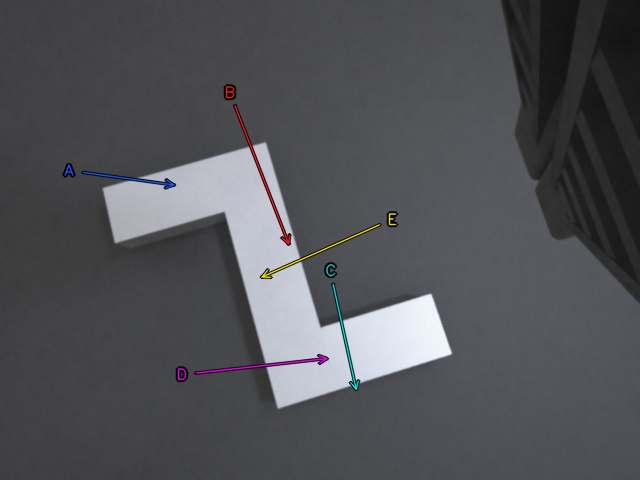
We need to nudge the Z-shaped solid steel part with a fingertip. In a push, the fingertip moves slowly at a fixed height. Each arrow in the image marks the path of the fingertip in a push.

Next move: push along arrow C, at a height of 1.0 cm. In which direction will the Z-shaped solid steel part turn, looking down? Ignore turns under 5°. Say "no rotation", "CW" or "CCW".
CW
